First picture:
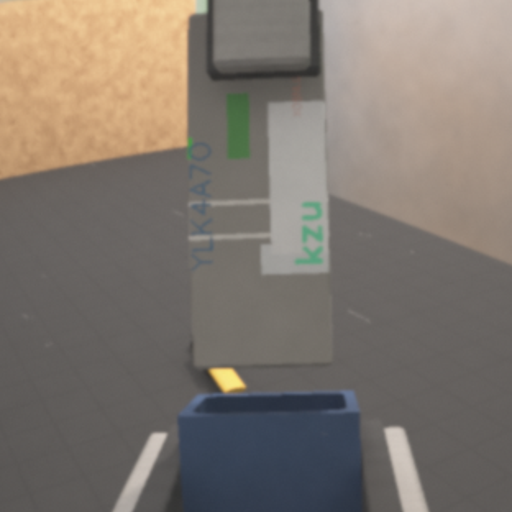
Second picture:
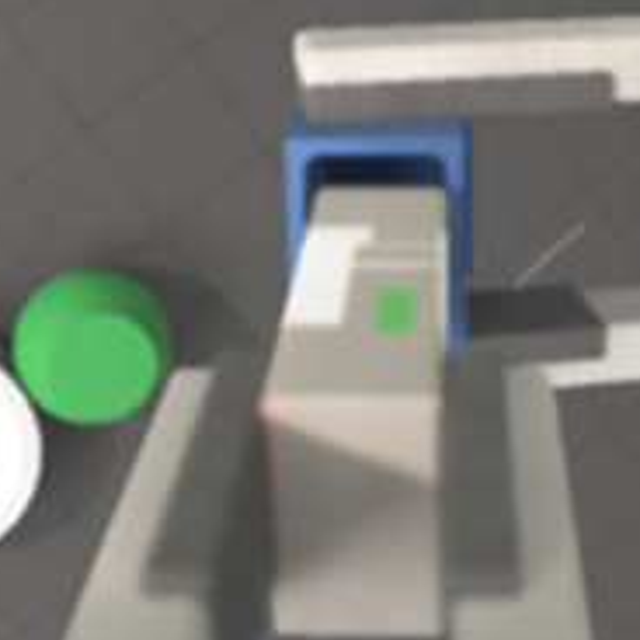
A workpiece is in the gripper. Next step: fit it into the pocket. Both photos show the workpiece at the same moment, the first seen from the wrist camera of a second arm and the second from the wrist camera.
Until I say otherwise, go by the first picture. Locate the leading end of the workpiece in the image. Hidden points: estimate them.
(265, 363)

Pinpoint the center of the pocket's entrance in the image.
(271, 402)

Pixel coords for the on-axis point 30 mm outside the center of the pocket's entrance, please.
(265, 214)

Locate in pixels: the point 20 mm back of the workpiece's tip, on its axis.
(261, 236)

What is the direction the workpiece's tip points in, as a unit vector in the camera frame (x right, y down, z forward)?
[0.03, 1.00, 0.07]

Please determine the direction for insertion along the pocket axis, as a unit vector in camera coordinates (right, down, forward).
[0.03, 1.00, 0.07]

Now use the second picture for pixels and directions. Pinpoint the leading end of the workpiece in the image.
(383, 279)

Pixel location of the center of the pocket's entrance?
(376, 254)

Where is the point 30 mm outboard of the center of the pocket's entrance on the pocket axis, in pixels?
(362, 357)

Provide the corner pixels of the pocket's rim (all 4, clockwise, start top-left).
(301, 153), (447, 152), (448, 350), (308, 350)

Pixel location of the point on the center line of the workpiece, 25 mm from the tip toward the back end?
(373, 369)

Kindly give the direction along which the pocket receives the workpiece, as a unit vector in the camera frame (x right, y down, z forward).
[-0.01, -0.24, 0.97]

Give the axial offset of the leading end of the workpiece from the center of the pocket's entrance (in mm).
6.6

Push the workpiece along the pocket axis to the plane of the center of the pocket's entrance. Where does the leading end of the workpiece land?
(386, 259)

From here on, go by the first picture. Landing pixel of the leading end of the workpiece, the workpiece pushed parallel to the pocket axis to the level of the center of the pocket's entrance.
(267, 404)

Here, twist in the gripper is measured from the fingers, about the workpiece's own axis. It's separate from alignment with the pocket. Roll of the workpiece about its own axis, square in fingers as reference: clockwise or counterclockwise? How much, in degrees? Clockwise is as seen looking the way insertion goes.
0°

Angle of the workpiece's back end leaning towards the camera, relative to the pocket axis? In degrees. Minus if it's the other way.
0

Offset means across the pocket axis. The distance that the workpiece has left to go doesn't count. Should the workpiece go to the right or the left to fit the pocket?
It should go to the right.

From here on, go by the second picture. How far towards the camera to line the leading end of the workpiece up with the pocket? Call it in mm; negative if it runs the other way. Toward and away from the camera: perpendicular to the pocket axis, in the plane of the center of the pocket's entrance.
+0.5

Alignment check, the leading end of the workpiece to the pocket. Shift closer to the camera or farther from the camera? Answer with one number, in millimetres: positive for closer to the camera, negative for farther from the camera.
+0.5
